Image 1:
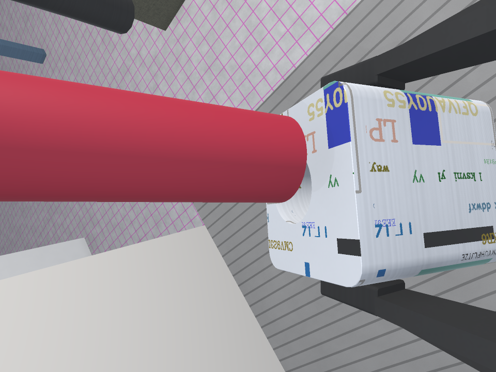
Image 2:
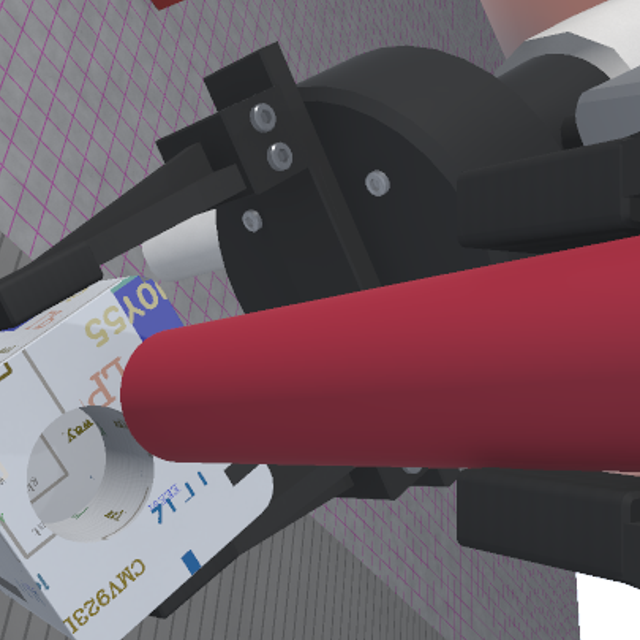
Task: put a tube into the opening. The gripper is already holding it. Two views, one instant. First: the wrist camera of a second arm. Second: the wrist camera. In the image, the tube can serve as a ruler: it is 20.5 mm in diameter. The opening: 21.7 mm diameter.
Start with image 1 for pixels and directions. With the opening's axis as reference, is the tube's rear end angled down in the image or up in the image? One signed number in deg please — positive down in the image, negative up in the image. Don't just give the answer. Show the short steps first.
Tip at (279, 159)
30 mm back along its center line: (150, 149)
If it were straight, that would be at (148, 157)
The difference has a component of 7.2 px up in the image
At about 5.09 px/mm, that's 7.2 / 5.09 = 1.4 mm
Its rear end leans asin(1.4 / 30) = 3° that way, so its tip points down in the image
=> -3
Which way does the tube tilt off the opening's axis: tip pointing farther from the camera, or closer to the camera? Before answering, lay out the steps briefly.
If it were straight, the tube would be seen about 61° from end-on
It's seen about 56° from end-on
Its rear end leans 61 - 56 = 5° closer to the camera, so its tip points farther from the camera
=> Farther
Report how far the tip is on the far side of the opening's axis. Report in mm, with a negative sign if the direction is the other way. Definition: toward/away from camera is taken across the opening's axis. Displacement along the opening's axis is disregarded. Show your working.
Image 1: tip at (279, 159), opening at (290, 186)
Image 2: tip at (179, 395), opening at (92, 473)
Let g be the gap along the axis, d the offset away from image 1's camera, and s the offset downward in image 1
s ≈ -7.1 mm
In image 1 it looks 2.4 mm out along the axis: 0.86 g + 0.51 d + 0.02 s = 2.4
In image 2 it looks 9.4 mm out along the axis: 0.39 g - 0.66 d + 0.64 s = 9.4
Solving: g = 11.5 mm, d = -14.4 mm
=> -14.4
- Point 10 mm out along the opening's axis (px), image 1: (259, 187)
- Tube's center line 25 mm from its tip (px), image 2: (274, 386)
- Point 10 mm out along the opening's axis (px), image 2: (118, 481)
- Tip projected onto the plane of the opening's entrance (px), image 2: (147, 392)
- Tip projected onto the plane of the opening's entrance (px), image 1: (319, 160)
